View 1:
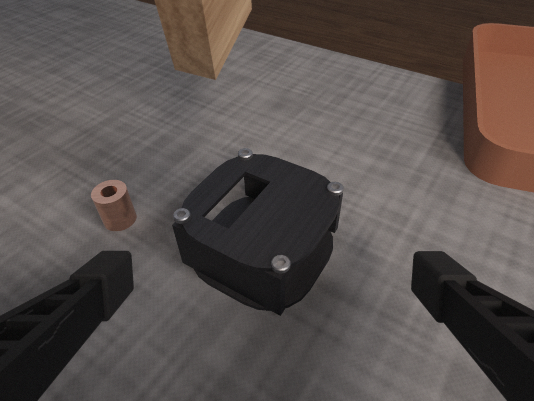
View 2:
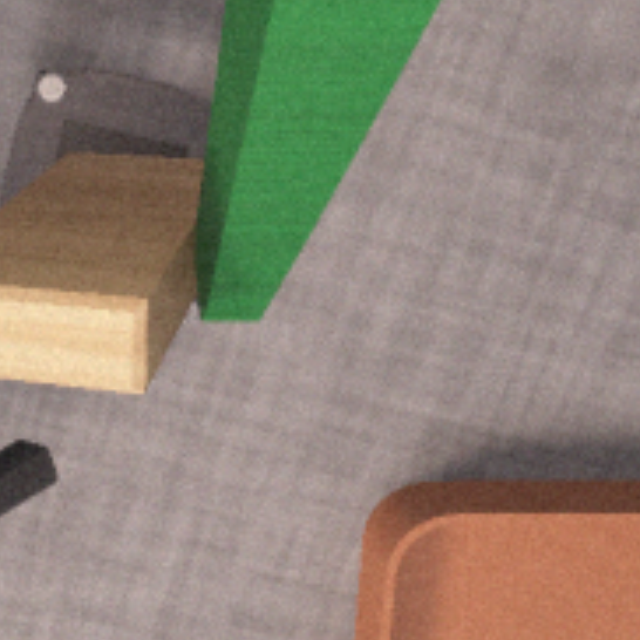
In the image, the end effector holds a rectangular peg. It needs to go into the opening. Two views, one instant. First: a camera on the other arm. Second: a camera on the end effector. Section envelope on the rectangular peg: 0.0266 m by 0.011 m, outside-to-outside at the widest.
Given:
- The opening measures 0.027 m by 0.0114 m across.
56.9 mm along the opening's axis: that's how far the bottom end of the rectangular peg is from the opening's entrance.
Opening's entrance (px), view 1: (237, 198)
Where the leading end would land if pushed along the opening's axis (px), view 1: (233, 195)
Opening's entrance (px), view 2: (120, 159)
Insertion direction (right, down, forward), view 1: [0.02, 0.71, 0.71]
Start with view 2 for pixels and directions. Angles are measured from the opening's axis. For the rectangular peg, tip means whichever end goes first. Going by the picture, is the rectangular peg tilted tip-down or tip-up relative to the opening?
tip-up
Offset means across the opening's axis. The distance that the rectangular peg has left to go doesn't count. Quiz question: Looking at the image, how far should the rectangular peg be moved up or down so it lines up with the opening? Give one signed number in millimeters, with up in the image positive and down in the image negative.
-2.0 mm
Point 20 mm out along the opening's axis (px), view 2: (128, 171)
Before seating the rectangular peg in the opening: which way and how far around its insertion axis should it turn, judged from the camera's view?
clockwise 13°
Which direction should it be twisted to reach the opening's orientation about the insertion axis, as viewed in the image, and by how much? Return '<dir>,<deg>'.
clockwise,13
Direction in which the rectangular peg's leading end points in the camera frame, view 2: [0.30, -0.37, 0.88]
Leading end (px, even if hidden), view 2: (150, 188)
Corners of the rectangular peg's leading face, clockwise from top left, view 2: (78, 158), (227, 166), (224, 219), (78, 209)
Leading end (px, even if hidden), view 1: (215, 41)
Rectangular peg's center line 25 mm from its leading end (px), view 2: (113, 232)
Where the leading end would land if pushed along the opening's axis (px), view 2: (123, 149)
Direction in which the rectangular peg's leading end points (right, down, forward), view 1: [0.01, 0.44, 0.90]
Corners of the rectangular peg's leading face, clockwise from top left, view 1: (217, 8), (246, 14), (213, 78), (182, 70)
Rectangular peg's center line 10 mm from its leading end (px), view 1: (210, 9)
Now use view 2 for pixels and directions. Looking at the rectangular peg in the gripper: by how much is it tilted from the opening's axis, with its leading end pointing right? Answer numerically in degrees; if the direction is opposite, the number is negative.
18
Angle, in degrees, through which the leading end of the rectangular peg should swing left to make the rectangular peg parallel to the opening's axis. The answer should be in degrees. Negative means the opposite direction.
18
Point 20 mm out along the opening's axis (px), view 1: (233, 154)
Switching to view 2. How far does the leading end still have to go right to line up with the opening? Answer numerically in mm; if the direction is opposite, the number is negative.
-0.6
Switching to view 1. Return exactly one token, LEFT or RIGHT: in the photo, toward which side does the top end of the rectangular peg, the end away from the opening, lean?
LEFT
